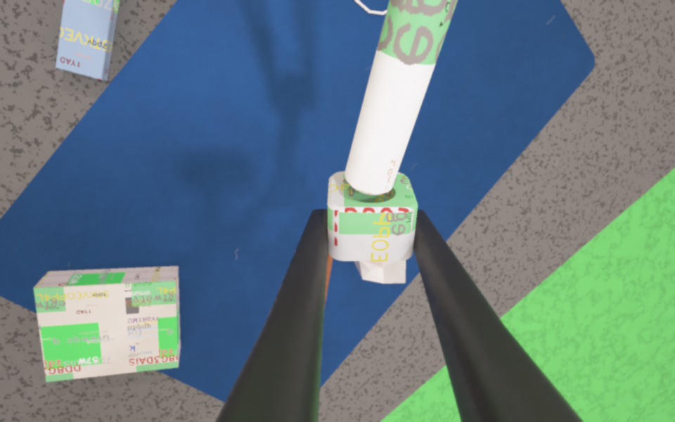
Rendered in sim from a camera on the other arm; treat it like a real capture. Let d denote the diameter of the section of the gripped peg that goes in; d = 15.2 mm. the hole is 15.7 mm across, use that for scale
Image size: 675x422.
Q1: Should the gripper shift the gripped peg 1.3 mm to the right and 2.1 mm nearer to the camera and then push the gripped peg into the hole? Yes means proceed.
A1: No. That move goes the wrong way. Swing the gripped peg's back end 13° to the left and 7° further from the camera, pivoting on its leading end. Shift the gripped peg 1.3 mm to the right and 2.1 mm further from the camera. Then push it straight in.
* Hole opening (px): (371, 191)
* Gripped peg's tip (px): (367, 183)
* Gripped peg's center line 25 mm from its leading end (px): (390, 108)
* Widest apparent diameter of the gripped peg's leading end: 39 px
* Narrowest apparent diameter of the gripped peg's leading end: 20 px
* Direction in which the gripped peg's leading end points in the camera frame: [-0.21, 0.78, 0.59]
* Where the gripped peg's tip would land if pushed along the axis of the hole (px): (367, 194)
